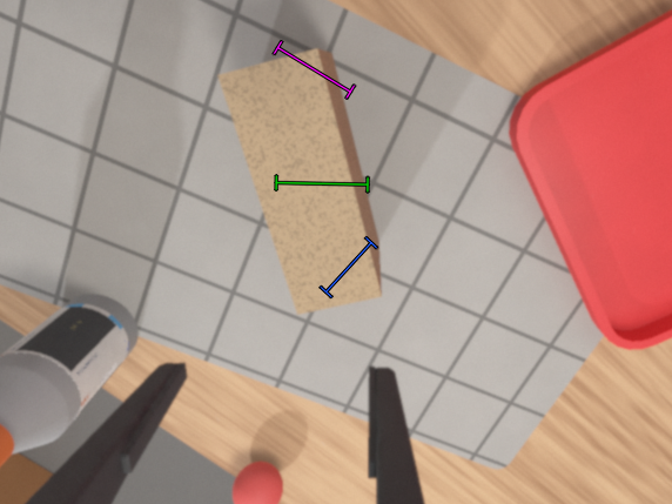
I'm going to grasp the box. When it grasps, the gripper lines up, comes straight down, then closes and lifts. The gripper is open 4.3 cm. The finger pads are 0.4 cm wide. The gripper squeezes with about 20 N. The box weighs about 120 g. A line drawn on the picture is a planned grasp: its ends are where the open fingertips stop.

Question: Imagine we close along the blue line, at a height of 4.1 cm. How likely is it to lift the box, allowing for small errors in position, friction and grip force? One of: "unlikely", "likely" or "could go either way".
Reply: unlikely
